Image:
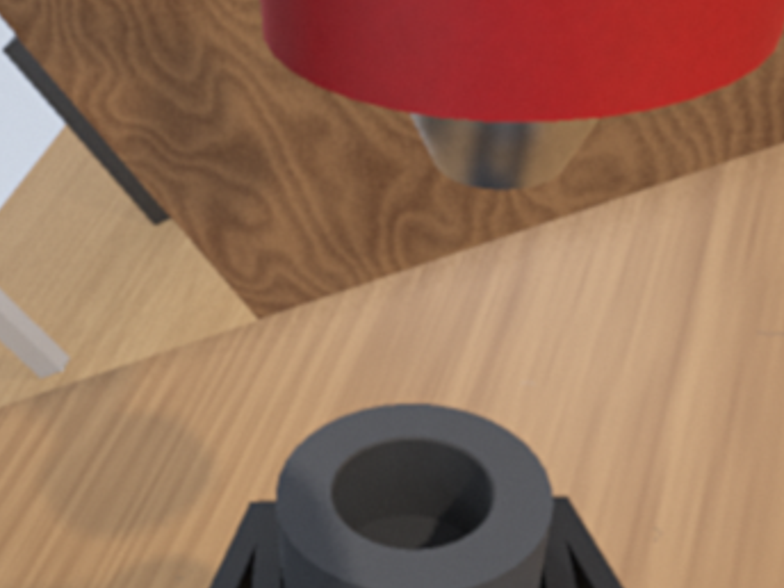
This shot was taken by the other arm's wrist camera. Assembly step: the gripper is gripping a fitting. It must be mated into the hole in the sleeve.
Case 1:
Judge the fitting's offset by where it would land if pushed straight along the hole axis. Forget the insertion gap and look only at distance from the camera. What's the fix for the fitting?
Move it toward the camera.

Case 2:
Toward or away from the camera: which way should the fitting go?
Toward the camera

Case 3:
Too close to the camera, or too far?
Too far.

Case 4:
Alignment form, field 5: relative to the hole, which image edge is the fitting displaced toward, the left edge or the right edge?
Right edge

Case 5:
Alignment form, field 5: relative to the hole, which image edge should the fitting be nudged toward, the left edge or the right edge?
Left edge

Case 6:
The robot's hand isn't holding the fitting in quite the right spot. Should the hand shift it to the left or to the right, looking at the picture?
It should shift it to the left.
